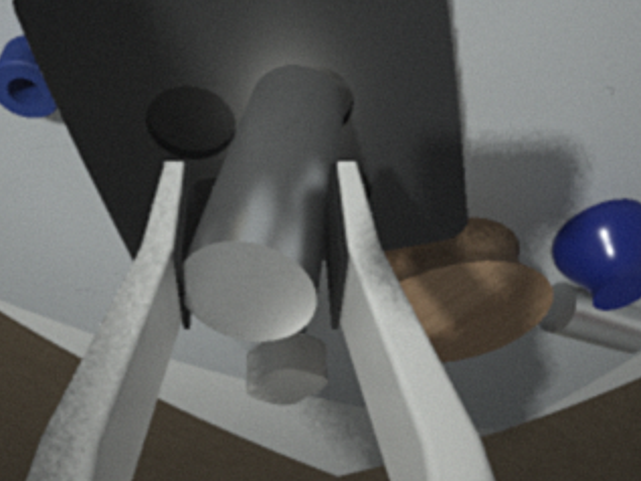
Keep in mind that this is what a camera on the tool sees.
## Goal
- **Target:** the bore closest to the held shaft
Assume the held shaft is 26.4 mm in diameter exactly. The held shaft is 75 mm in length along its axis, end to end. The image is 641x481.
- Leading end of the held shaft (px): (296, 107)
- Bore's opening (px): (306, 104)
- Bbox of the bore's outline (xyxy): [259, 64, 353, 141]
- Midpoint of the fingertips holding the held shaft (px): (260, 201)
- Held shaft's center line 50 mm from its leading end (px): (267, 216)
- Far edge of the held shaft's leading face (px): (296, 147)
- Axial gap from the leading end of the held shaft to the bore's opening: 2.3 mm
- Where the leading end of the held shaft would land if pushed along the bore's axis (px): (297, 102)
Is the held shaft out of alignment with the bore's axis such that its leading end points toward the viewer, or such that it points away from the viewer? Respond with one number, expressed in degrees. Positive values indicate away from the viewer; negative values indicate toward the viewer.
+7
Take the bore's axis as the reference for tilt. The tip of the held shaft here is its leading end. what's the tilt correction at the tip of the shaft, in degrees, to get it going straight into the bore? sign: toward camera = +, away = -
+7°
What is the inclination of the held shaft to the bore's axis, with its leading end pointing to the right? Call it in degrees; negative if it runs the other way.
+7
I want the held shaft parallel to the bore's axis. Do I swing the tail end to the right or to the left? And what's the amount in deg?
Right, 7°
